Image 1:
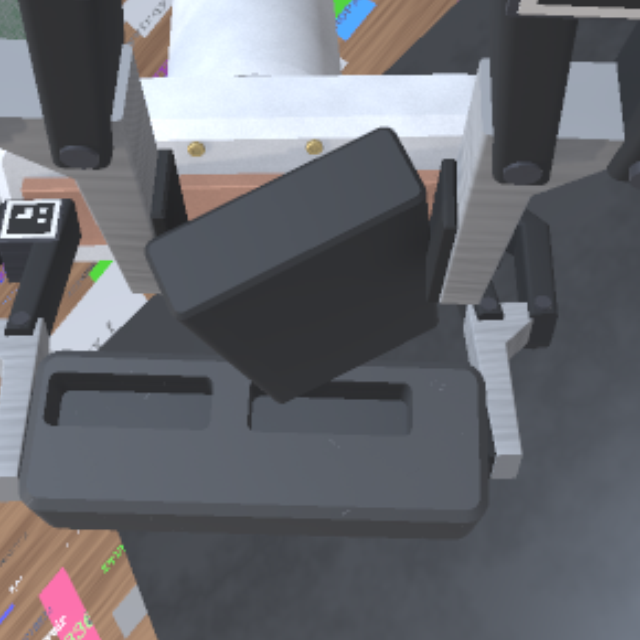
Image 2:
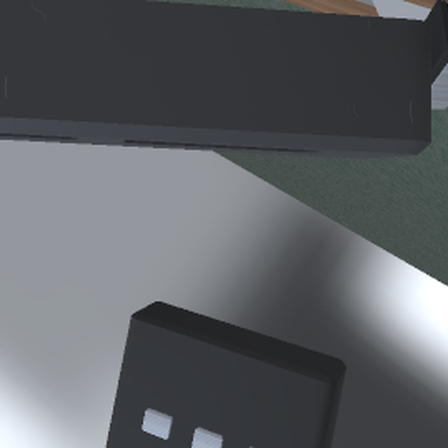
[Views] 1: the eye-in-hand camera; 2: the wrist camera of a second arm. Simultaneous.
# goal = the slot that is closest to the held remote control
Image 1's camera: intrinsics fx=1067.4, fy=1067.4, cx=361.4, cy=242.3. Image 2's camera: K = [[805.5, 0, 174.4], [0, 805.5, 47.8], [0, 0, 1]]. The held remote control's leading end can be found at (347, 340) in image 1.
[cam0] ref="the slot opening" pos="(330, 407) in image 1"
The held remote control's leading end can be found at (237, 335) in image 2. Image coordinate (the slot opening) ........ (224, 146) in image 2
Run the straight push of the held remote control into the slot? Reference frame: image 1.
No. Swing the held remote control's rear end 7 deg right and 9 deg farther from the camera, pivoting on its tip. Twist it 27 deg clockwise, as seen from its rear end. Shift the held remote control 0.27 cm left and 0.48 cm closer to the camera. Then push it straight in.
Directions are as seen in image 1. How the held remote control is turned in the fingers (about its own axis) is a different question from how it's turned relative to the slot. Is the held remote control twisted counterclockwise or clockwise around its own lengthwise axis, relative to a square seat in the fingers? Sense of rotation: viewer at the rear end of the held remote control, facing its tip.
Counterclockwise
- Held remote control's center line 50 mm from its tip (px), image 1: (316, 281)
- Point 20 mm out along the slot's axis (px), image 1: (331, 380)
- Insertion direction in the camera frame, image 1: [-0.04, 0.43, 0.90]
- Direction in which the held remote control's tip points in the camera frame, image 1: [0.09, 0.28, 0.96]
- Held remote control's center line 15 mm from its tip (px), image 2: (221, 418)
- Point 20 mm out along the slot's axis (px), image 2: (220, 254)
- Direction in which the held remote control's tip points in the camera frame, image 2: [0.19, -0.98, 0.02]
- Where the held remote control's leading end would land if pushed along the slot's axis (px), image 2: (244, 146)
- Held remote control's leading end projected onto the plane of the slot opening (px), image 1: (343, 388)
